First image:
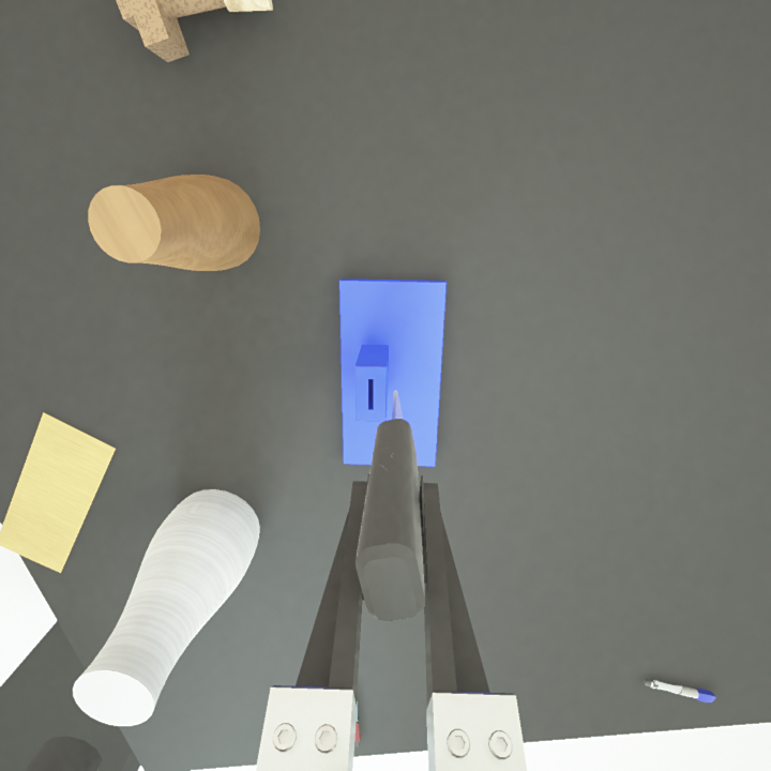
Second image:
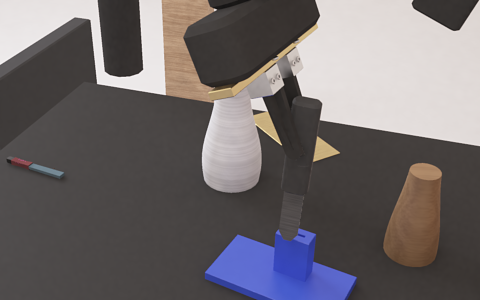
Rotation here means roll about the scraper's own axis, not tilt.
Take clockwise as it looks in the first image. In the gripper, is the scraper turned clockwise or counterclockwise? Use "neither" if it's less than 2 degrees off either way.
Counterclockwise

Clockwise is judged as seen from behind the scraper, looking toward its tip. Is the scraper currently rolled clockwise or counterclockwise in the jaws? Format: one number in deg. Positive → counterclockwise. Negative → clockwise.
12
